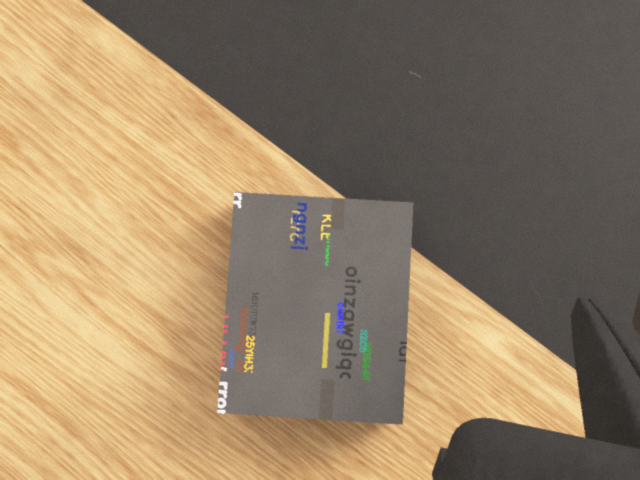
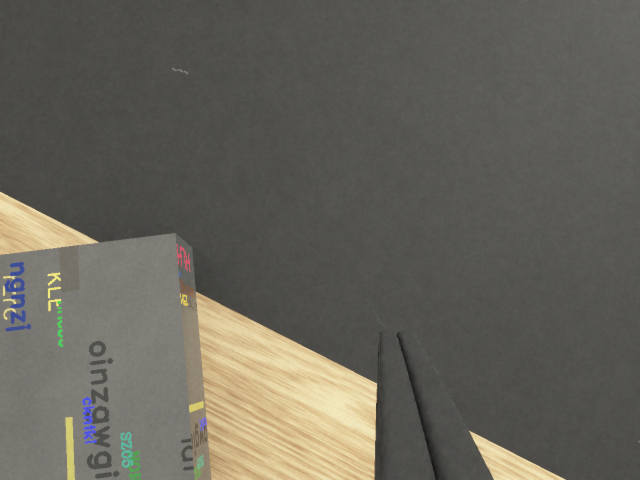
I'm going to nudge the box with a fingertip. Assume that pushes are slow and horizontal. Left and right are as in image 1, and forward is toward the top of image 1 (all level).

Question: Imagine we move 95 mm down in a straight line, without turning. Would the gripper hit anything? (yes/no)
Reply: yes
